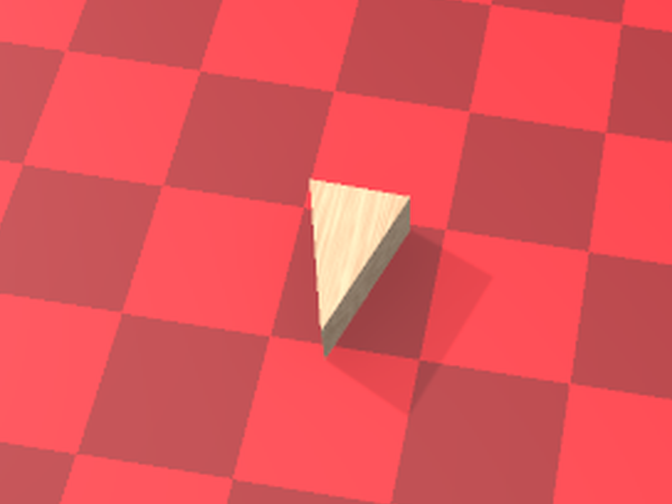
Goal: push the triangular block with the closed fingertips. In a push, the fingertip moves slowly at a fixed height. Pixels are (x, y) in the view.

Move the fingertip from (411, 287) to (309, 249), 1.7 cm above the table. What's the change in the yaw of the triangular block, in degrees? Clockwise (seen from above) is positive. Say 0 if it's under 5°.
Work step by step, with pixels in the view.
In the view, it goes mostly left.
The center of mass is at (348, 250). Projected to the push's height, it's at (348, 243).
The push's line passes below the center of mass.
Pushing left, below the center of mass, turns it clockwise.
Answer: 51
